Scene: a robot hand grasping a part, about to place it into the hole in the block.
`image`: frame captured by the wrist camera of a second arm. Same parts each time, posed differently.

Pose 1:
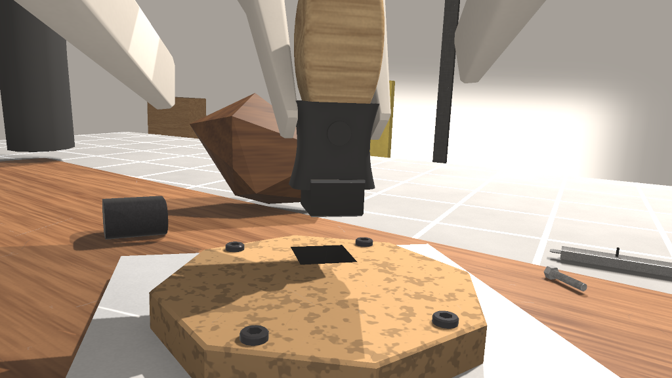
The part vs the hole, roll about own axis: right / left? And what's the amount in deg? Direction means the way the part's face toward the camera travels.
1 degree left

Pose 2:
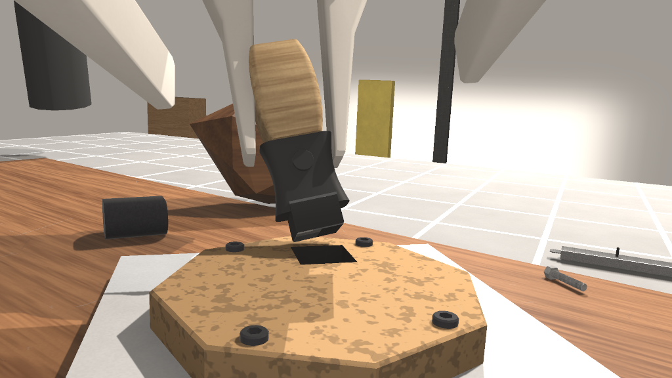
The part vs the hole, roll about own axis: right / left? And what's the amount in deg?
3 degrees left
